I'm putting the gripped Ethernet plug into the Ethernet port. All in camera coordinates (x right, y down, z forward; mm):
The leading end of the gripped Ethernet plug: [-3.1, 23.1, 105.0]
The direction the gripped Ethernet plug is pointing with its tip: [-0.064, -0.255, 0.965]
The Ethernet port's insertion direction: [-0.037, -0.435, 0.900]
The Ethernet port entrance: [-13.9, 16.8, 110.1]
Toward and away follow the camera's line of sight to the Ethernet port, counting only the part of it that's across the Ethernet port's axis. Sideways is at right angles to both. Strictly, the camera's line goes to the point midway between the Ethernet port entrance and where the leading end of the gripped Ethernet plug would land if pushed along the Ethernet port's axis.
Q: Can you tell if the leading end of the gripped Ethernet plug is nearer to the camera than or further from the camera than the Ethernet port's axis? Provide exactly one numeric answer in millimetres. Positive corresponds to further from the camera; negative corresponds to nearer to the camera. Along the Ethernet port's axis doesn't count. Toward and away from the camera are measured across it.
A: 2.7

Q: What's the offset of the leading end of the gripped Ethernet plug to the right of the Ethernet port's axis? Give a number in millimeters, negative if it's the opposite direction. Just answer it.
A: 10.8

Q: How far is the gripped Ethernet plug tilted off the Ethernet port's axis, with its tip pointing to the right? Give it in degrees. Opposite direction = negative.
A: -1

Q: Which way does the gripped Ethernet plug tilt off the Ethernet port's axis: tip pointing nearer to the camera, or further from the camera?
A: further
